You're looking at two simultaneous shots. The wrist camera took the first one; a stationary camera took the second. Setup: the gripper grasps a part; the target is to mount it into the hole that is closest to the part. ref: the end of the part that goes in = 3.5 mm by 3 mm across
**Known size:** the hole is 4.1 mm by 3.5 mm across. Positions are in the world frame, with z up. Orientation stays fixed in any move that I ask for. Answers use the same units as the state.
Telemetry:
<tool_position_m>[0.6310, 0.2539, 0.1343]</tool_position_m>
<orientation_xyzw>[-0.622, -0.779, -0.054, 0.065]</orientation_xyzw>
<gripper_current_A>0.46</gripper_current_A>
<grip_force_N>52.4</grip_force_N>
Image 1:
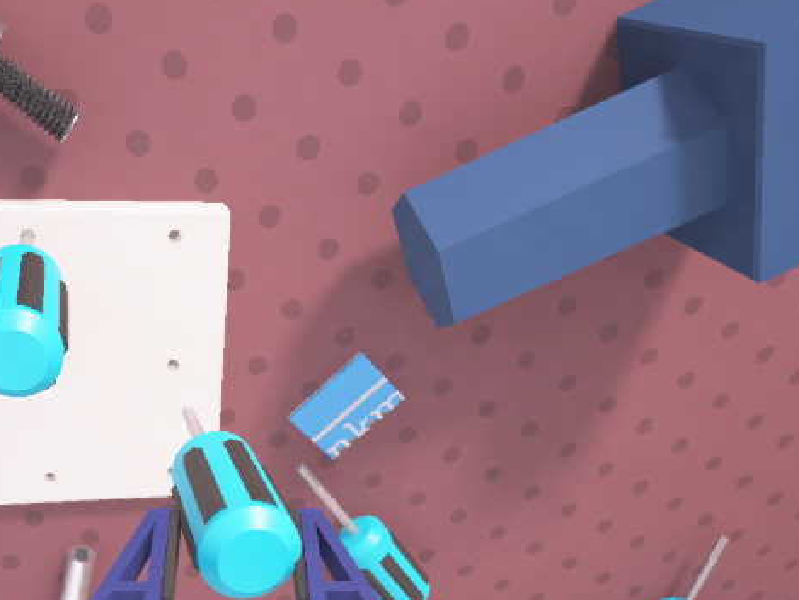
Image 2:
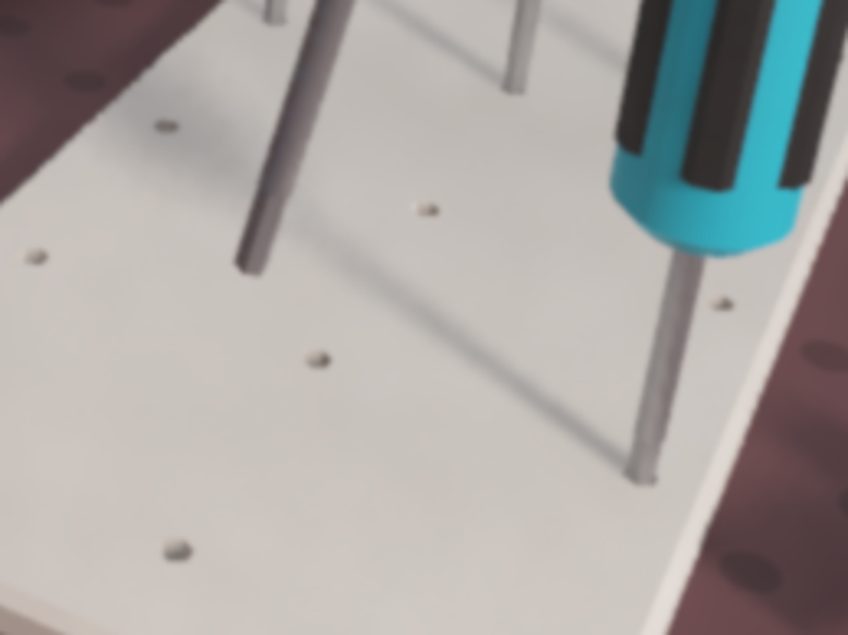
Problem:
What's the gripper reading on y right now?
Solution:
0.2539

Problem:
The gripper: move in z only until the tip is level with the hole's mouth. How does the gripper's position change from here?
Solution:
[0.0000, 0.0000, -0.0375]
